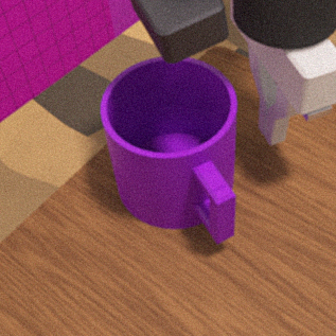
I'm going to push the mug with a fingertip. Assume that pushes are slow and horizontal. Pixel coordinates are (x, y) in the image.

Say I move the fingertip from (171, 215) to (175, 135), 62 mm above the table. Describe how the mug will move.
It slides along with almost no turn.

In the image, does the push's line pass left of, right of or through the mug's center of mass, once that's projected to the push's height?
Through it

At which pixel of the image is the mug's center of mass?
(177, 156)

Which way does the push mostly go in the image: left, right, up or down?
up
